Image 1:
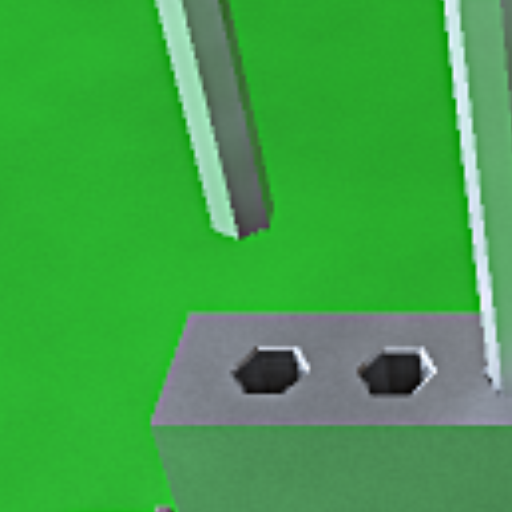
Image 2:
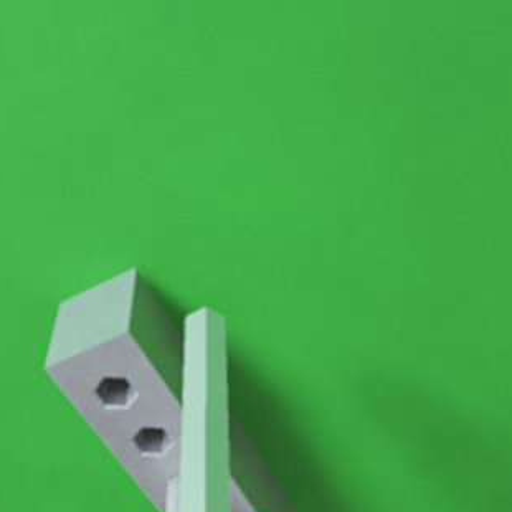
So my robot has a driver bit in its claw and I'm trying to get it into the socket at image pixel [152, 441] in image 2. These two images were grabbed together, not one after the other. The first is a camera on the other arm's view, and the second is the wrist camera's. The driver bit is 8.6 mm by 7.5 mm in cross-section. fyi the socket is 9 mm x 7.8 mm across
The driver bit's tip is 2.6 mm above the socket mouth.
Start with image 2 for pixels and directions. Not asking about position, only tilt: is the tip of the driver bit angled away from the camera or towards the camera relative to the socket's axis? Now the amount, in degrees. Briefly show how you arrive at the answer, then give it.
If it were straight, the driver bit would be seen about 34° from end-on
It's seen about 34° from end-on
Its back end leans 34 - 34 = 0°
So: 0°

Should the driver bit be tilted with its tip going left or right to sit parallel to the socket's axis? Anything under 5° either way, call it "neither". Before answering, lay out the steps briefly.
Tip at (205, 324)
30 mm back along its center line: (205, 424)
If it were straight, that would be at (205, 424)
The difference has a component of 0.0 px left
At about 5.93 px/mm, that's 0.0 / 5.93 = 0.0 mm
Its back end leans asin(0.0 / 30) = 0° that way
So: neither

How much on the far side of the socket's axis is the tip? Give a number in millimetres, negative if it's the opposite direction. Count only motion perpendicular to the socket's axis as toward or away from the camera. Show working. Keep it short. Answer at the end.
Image 2: tip at (205, 324), socket at (152, 441)
Image 1: tip at (244, 221), socket at (396, 370)
Let g be the gap along the axis, d the offset away from image 2's camera, and s the offset to the right in image 2
s ≈ 10.0 mm
In image 2 it looks -23.7 mm out along the axis: 0.67 g + 0.74 d - 0.03 s = -23.7
In image 1 it looks 23.6 mm out along the axis: 0.73 g - 0.49 d + 0.48 s = 23.6
Solving: g = 2.8 mm, d = -34.2 mm
So: -34.2

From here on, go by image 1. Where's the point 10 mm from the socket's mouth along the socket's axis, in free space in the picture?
(386, 311)

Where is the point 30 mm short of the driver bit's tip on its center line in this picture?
(201, 36)

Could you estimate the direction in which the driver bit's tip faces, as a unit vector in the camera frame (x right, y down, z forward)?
[0.00, 0.76, 0.65]

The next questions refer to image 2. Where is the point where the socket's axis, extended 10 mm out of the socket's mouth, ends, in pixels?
(150, 473)

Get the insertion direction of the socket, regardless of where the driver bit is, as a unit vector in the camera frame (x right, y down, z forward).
[0.00, -0.63, 0.78]

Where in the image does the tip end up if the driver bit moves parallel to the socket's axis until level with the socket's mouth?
(205, 317)

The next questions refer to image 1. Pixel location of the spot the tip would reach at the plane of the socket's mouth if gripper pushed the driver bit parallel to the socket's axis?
(248, 236)

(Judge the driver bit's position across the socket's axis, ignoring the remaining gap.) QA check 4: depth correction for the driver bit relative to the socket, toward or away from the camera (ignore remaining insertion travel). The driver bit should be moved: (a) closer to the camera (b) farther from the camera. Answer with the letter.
a

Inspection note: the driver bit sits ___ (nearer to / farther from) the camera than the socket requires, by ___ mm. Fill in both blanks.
Farther from, 32.2 mm
